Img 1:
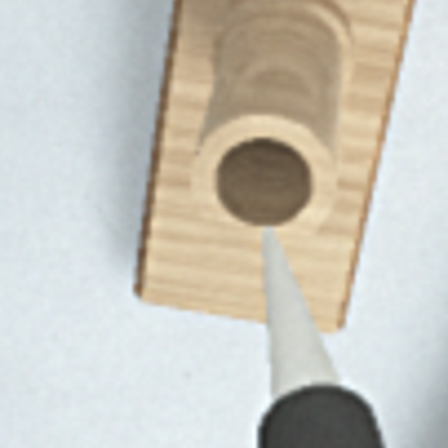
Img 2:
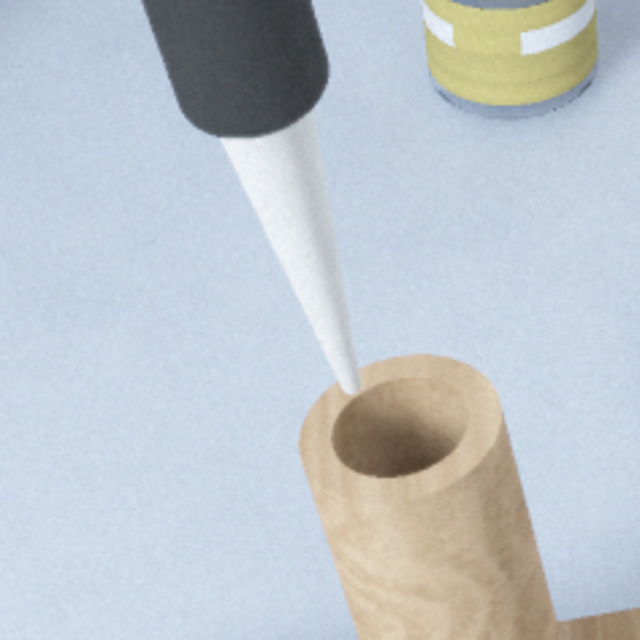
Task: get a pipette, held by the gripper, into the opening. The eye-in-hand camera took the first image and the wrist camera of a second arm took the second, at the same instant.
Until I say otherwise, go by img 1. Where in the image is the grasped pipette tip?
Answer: [268, 232]
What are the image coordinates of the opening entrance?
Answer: [263, 183]
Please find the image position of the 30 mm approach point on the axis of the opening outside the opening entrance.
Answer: [250, 274]
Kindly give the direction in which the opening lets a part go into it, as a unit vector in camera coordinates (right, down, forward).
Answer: [-0.07, -0.44, 0.89]
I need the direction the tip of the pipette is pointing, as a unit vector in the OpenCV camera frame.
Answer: [-0.24, -0.45, 0.86]
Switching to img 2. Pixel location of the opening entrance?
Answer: [399, 426]
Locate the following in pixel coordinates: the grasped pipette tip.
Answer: [351, 385]
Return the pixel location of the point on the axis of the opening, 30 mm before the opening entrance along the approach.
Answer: [345, 238]
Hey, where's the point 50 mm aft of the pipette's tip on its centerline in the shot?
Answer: [260, 103]
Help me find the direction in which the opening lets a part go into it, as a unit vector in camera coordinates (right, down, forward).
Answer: [0.19, 0.78, 0.60]
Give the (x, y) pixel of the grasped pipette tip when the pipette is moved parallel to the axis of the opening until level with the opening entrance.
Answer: [369, 444]
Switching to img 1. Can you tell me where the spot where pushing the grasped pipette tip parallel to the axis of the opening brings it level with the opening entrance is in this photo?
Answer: [271, 204]
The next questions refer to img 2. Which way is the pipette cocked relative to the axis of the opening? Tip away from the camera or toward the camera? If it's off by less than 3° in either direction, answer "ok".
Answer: away
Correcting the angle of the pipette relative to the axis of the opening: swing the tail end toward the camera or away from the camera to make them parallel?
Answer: away
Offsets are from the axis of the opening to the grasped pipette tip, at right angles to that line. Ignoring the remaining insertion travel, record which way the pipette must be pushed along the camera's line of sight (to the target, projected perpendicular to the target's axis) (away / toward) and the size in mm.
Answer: Away, 1 mm
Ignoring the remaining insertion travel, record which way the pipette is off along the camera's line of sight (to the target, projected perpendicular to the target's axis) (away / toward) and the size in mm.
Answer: Toward, 1 mm
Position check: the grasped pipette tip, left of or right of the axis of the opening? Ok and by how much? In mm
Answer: left, 4 mm
